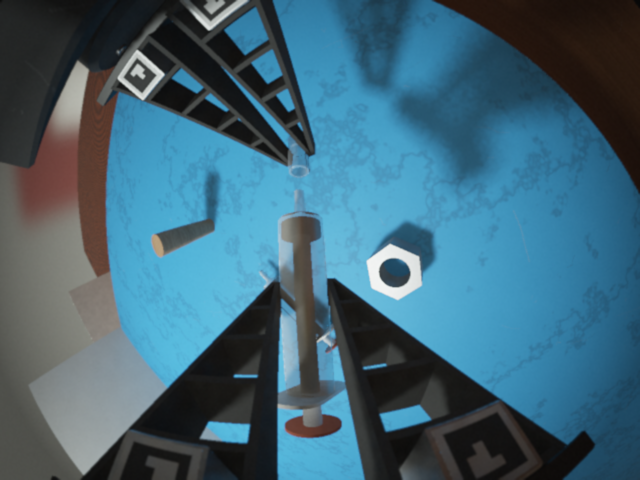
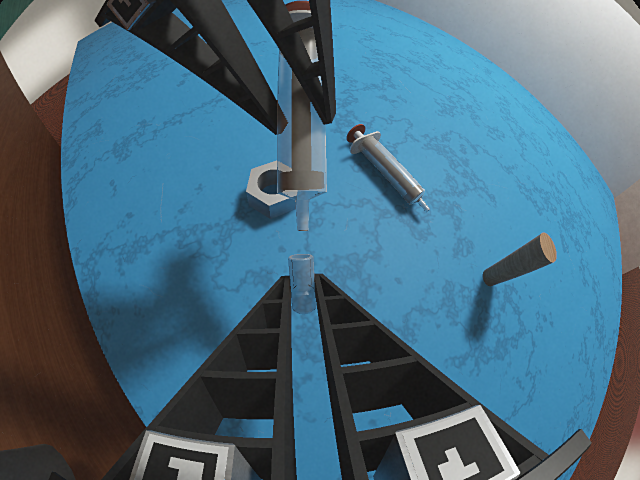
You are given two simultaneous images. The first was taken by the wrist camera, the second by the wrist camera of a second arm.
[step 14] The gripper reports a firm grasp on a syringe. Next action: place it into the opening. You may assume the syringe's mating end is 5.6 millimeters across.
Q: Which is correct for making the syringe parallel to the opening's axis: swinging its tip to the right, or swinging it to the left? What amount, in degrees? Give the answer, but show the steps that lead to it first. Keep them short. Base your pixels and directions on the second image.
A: Tip at (302, 230)
50 mm back along its center line: (301, 110)
If it were straight, that would be at (297, 109)
The difference has a component of 3.5 px to the right
At about 2.46 px/mm, that's 3.5 / 2.46 = 1.4 mm
Its rear end leans asin(1.4 / 50) = 2° that way, so its tip points to the left
Answer: 2° right

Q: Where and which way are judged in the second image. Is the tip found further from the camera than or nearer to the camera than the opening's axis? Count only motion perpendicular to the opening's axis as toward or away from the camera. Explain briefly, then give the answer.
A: The second image: tip at (302, 230), opening at (300, 256)
The first image: tip at (299, 191), opening at (299, 171)
Let g be the gap along the axis, d the offset away from the second image's camera, and s the offset to the right in the second image
s ≈ 1.5 mm
In the second image it looks 10.3 mm out along the axis: 0.97 g + 0.23 d = 10.3
In the first image it looks -0.5 mm across the axis (right is positive): 0.51 d - 0.86 s = -0.5
Solving: g = 10.3 mm, d = 1.5 mm
Answer: Further

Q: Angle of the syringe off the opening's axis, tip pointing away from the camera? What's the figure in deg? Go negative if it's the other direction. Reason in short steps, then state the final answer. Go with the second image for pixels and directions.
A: If it were straight, the syringe would be seen about 83° from end-on
It's seen about 84° from end-on
Its rear end leans 84 - 83 = 1° further from the camera, so its tip points nearer to the camera
Answer: -1

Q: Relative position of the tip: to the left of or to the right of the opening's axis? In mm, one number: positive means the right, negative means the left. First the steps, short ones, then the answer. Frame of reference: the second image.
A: Tip at (302, 230), opening at (300, 256)
Gap along the axis ≈ 10.2 mm
Pushed straight in, it lands at (304, 255)
Its miss has a component of 3.6 px to the right
Scale that way ≈ 2.47 px/mm
Offset = 3.6 / 2.47 = 1.5 mm
Answer: +1.5
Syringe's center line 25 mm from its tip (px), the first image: (301, 241)
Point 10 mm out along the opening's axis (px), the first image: (300, 188)
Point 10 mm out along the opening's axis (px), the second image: (299, 231)
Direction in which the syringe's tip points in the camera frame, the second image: [0.02, 0.99, 0.16]
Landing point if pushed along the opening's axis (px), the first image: (298, 174)

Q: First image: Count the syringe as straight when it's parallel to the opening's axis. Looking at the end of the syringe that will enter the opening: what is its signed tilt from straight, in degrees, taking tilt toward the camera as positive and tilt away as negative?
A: 2°

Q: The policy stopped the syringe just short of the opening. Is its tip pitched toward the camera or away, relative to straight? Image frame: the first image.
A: Its tip is pitched toward the camera.
